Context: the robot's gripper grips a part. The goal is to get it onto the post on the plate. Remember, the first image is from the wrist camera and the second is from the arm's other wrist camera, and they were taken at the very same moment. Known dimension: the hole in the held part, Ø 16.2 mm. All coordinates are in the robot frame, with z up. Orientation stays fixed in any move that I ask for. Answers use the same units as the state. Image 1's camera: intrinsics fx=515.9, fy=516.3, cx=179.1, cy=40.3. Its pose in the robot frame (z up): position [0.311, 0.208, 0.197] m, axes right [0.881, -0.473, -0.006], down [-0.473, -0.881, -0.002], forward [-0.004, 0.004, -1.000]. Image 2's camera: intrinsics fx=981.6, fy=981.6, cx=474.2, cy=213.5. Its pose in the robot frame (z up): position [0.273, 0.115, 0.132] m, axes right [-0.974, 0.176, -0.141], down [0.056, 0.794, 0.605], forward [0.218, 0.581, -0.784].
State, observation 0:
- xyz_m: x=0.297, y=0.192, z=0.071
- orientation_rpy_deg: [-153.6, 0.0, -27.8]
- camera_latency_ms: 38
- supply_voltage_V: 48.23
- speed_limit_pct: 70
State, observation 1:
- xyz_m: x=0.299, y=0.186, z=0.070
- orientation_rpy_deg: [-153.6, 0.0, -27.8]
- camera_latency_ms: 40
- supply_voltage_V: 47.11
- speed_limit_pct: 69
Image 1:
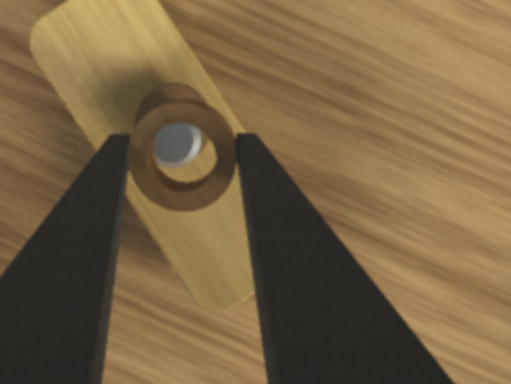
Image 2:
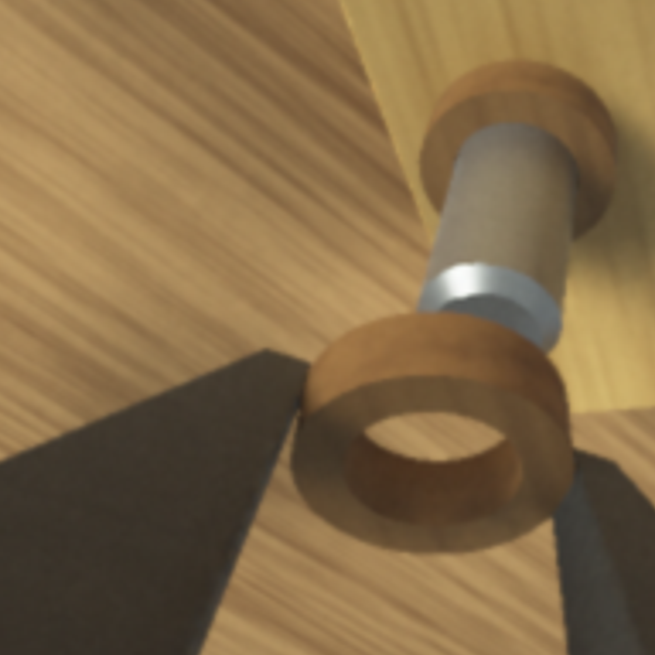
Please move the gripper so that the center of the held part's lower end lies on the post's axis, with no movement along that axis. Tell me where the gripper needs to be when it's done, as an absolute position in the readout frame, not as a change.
x=0.296, y=0.188, z=0.070
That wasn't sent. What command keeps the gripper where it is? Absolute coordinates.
x=0.299, y=0.186, z=0.070
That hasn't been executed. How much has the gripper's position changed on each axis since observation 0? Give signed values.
x=0.002, y=-0.006, z=-0.001
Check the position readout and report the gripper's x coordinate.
0.299
